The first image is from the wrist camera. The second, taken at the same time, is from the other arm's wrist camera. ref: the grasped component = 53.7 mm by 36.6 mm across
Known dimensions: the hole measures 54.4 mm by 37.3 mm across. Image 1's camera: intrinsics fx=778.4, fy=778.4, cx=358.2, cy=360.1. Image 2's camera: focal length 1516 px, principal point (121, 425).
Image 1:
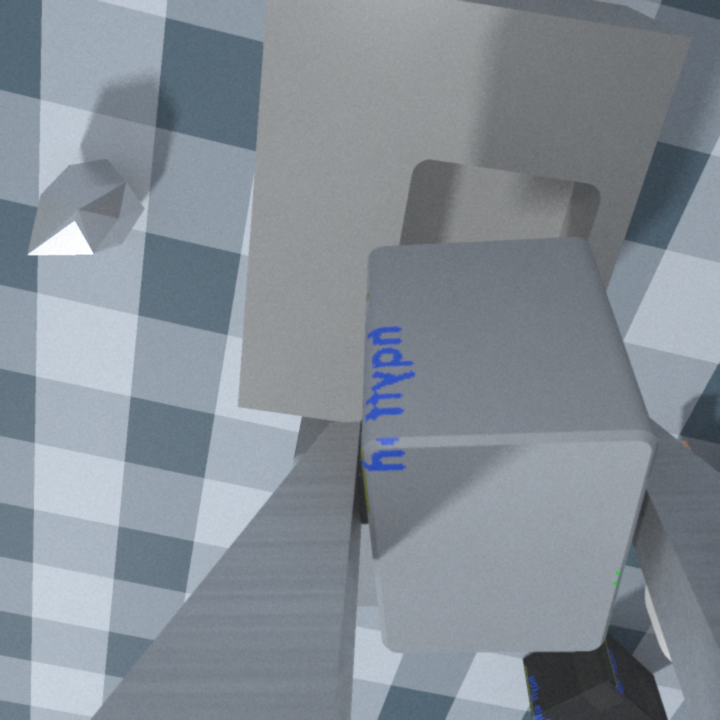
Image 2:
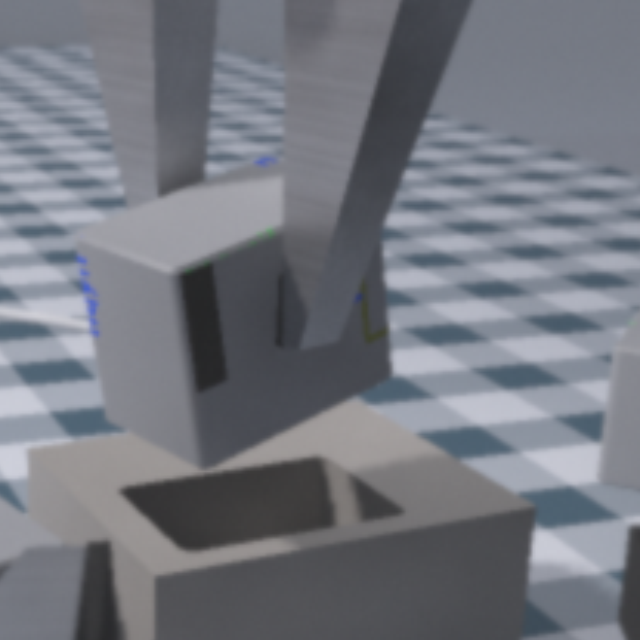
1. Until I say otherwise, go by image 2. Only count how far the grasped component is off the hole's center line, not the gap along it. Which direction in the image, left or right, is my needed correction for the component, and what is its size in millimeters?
Right, 3 mm
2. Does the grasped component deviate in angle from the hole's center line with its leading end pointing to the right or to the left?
right
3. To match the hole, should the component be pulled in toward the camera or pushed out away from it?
Pulled in
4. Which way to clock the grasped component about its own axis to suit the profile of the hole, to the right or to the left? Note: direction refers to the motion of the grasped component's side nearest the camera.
left
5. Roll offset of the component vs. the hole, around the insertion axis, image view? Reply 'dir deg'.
ccw 12
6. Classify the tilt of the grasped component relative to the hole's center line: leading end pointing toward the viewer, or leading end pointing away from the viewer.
away
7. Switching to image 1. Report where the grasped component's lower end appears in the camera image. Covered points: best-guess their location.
(474, 360)
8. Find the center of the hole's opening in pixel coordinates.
(479, 297)
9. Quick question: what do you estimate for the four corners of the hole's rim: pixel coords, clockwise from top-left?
(414, 156), (605, 186), (533, 414), (373, 391)
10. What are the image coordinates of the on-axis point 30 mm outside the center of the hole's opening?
(494, 371)
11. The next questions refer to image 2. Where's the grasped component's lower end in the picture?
(249, 399)
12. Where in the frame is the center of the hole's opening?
(259, 500)
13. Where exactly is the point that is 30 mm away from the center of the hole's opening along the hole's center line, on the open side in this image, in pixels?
(265, 371)
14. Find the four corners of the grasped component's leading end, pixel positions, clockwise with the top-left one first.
(107, 420), (287, 337), (393, 377), (205, 471)
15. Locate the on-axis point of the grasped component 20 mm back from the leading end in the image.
(238, 315)
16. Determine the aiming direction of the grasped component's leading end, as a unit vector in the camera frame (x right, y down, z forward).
[0.15, 0.88, 0.46]
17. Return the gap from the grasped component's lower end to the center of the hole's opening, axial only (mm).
23 mm
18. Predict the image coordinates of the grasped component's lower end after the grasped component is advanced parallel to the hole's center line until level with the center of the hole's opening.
(245, 497)
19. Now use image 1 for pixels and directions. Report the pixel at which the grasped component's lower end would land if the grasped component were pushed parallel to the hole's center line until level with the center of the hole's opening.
(465, 304)
